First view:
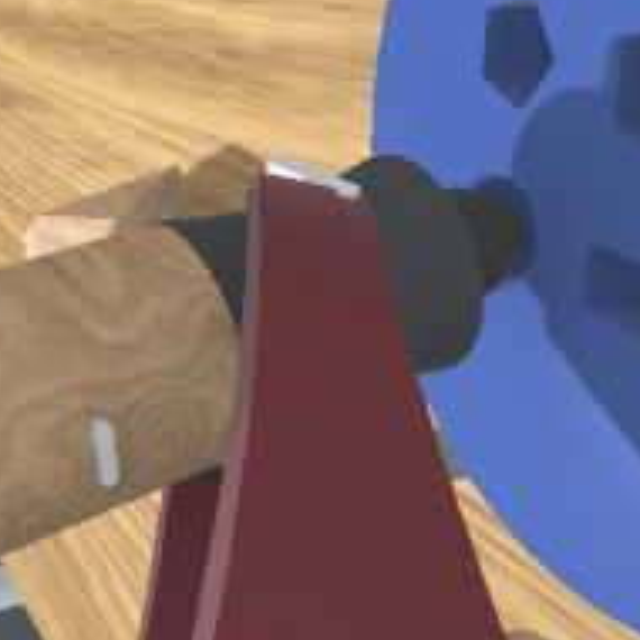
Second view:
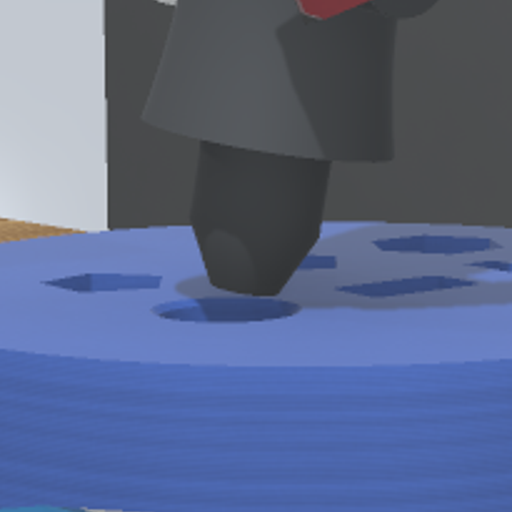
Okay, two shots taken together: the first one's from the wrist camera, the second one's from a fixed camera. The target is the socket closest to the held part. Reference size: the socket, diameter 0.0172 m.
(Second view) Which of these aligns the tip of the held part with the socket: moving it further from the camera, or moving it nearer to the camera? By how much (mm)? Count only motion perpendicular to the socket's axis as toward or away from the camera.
4.0 mm nearer

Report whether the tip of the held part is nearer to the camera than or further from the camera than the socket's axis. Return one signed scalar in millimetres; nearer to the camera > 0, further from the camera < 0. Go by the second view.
-4.0

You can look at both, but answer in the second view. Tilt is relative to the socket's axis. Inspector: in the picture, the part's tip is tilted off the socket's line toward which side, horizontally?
Left

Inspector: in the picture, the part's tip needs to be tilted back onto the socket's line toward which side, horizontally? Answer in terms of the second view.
Right

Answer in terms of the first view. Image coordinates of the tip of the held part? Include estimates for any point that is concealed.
(504, 228)

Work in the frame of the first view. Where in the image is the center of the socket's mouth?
(496, 230)

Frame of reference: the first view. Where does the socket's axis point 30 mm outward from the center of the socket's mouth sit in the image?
(327, 254)

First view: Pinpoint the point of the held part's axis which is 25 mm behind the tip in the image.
(373, 274)

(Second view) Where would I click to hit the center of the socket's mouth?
(226, 309)

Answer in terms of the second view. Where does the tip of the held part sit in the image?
(244, 288)

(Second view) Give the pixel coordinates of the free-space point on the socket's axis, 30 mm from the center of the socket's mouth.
(223, 65)

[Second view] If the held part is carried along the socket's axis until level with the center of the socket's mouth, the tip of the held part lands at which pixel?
(244, 303)

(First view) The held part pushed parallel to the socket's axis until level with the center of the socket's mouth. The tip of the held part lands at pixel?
(514, 226)
